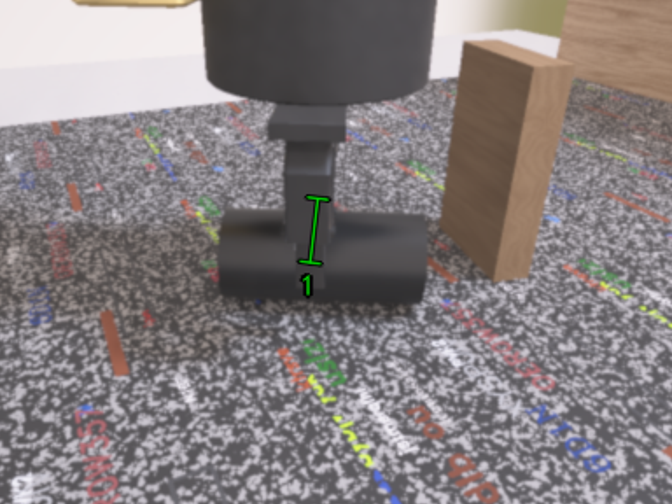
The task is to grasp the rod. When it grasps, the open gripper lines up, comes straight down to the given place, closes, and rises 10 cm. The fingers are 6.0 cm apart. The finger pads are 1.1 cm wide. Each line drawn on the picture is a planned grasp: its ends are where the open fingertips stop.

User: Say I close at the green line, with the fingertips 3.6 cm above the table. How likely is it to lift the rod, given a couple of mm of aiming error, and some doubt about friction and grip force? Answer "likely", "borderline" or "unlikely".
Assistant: unlikely
